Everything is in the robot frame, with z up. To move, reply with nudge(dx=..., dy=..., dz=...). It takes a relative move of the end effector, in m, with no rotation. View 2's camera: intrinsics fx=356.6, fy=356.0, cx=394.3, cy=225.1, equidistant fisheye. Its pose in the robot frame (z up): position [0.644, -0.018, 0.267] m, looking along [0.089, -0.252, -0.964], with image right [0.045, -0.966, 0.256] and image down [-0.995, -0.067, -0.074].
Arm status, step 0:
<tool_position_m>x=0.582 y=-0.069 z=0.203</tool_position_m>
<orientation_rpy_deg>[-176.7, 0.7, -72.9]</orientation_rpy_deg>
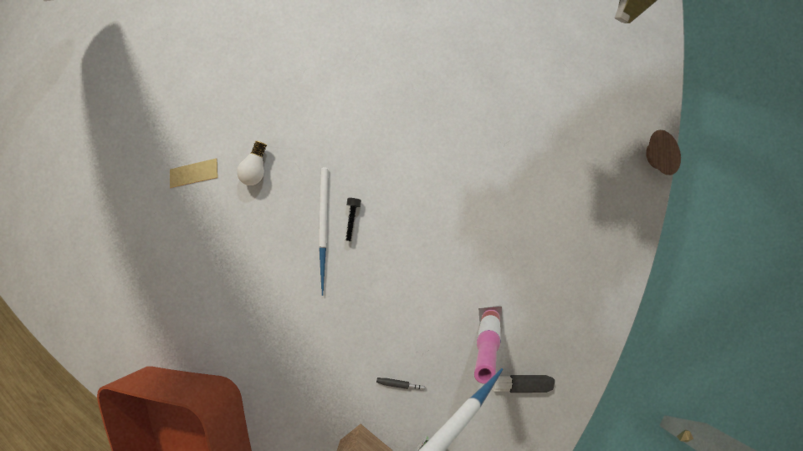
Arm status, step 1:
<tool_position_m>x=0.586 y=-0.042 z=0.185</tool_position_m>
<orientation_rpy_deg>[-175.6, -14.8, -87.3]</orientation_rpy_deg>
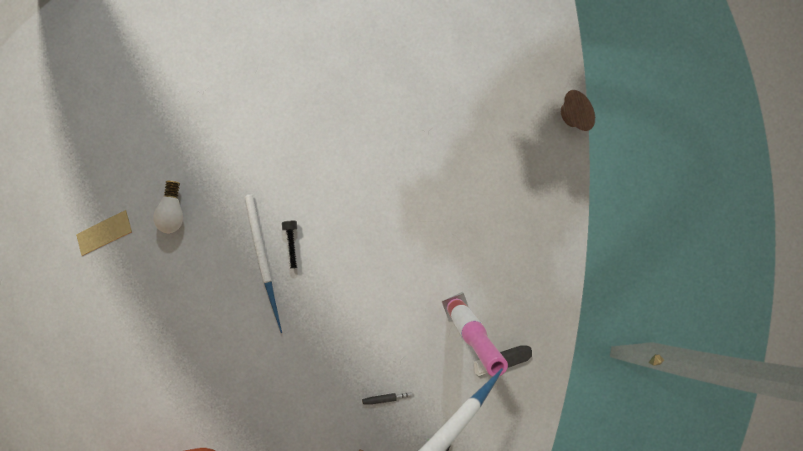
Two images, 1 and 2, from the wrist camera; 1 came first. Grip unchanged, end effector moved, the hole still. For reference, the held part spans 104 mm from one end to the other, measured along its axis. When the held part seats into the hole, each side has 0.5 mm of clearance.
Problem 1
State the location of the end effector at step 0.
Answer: x=0.582 y=-0.069 z=0.203
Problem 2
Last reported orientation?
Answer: [-175.6, -14.8, -87.3]
